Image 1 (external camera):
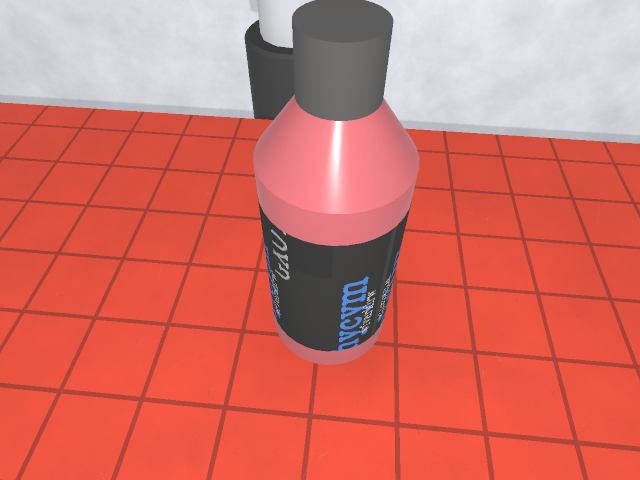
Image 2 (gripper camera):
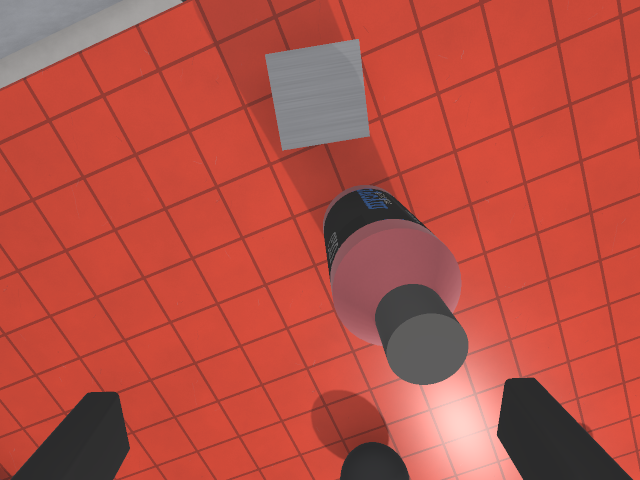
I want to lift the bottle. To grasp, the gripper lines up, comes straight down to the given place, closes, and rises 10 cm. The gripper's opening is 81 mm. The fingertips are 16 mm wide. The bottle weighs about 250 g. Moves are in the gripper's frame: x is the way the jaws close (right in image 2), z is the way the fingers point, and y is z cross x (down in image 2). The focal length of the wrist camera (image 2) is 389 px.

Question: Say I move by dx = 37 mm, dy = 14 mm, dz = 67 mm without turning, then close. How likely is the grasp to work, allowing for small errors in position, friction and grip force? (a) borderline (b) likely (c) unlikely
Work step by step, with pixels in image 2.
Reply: Open fingertips: (303, 318) and (508, 312)
Their height above the table: 135 mm
Way in: clear.
The fingers overlap it by 22 mm from their tips.
Width at the pads: 27 mm
Once gripped, the pads press on it head-on.
Weight: about 250 g
Center of mass: (379, 256), 1 mm horizontally from the middle of where it's gripped
The pads can hold that.
Answer: b

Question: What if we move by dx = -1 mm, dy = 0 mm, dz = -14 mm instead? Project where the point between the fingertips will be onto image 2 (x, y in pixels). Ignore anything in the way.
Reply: (312, 473)

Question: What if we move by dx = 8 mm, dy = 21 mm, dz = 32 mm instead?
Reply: (340, 394)

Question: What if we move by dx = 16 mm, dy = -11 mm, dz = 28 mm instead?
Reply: (369, 305)

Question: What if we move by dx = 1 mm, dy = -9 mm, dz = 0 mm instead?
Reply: (321, 378)
